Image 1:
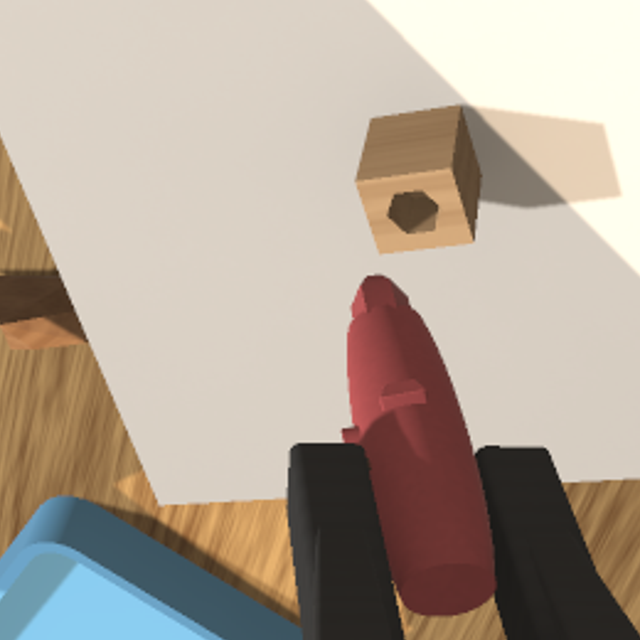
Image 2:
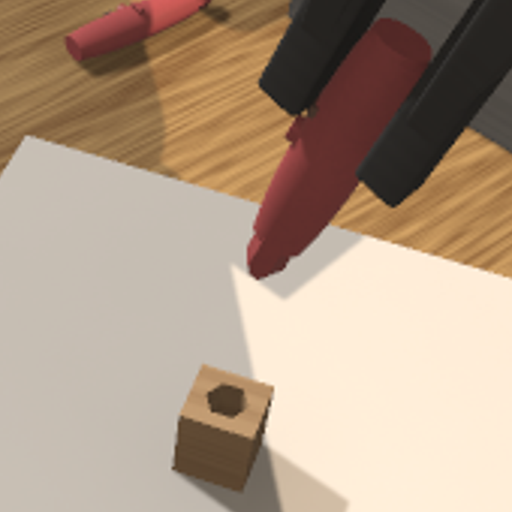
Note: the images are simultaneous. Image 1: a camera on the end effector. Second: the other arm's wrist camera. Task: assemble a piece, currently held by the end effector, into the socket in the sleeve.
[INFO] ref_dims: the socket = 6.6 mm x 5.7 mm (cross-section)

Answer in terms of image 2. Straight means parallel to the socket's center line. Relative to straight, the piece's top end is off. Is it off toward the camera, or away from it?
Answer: toward
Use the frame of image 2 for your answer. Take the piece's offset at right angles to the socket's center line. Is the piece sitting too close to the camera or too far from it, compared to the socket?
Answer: Too far
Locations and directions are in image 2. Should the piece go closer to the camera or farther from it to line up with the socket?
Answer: Closer
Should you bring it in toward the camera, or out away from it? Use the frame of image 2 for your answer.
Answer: In toward the camera
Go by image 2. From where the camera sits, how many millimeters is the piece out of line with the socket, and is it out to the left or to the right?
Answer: 1 mm, to the right
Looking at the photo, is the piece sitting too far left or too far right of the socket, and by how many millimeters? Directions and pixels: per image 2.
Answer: Too far right, 1 mm
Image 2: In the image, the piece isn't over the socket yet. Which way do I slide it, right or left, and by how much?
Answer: Left, 1 mm
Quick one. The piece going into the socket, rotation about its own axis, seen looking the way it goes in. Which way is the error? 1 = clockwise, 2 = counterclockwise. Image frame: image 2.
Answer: 1
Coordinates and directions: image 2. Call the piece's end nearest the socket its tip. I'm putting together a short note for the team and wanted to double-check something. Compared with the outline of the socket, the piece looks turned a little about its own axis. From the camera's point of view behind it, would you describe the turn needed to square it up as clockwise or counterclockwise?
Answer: Counterclockwise
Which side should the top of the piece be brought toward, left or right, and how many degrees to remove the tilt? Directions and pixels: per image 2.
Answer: Left, 16°
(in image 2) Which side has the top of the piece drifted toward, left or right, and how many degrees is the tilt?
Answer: Right, 16°
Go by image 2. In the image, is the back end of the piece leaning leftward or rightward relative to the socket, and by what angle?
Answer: Rightward, 16°
